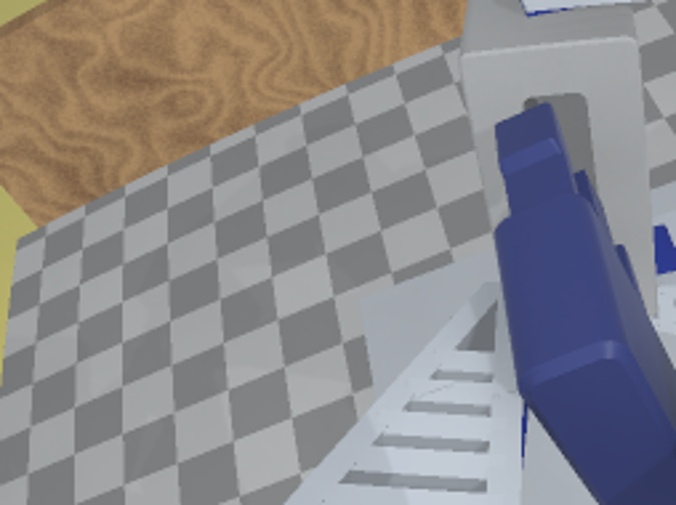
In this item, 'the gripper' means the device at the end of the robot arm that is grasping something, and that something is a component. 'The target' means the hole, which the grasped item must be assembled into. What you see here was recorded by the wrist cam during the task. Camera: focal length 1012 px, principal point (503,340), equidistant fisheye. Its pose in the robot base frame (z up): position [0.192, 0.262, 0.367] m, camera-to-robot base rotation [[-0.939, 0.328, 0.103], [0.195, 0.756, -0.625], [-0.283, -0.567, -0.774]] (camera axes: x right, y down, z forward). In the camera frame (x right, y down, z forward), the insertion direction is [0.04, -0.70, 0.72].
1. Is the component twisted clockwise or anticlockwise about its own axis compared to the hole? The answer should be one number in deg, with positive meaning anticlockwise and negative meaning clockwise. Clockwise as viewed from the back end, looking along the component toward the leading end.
+16
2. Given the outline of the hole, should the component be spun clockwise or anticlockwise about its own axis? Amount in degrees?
16 deg clockwise
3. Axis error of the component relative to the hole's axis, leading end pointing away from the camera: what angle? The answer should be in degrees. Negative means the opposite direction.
-1
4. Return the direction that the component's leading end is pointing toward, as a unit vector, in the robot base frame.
[-0.06, -0.99, -0.11]
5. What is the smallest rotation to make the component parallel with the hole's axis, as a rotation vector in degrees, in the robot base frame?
[3, 1, -7]
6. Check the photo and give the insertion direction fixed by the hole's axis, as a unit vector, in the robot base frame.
[-0.19, -0.97, -0.17]
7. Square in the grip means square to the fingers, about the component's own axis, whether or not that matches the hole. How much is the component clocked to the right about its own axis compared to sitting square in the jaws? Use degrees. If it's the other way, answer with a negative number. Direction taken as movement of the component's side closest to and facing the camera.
-28
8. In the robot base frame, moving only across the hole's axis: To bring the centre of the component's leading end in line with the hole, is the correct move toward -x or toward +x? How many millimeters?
0 mm
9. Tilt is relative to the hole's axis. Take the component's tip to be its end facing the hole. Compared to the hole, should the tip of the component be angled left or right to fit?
Right.
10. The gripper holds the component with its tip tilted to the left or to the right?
The tip is tilted to the left.
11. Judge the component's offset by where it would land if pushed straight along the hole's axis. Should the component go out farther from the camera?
Yes
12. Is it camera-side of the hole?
Yes.
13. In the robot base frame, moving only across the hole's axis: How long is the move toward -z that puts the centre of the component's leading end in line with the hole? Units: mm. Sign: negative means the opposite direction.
+2
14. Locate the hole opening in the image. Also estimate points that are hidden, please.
(567,199)
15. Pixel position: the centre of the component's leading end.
(566,195)
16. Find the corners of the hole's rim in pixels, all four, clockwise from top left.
(520,98), (585,91), (608,288), (552,293)
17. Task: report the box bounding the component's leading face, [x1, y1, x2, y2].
[492, 100, 630, 278]
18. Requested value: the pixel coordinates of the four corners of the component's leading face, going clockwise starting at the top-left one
(492,125), (548,100), (630,258), (580,278)
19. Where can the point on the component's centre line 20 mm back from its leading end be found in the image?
(593,304)
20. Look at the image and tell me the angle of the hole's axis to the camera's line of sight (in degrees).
36
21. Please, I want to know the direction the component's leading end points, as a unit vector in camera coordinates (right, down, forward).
[-0.10, -0.70, 0.70]
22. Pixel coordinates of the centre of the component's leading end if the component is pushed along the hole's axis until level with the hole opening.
(565,185)
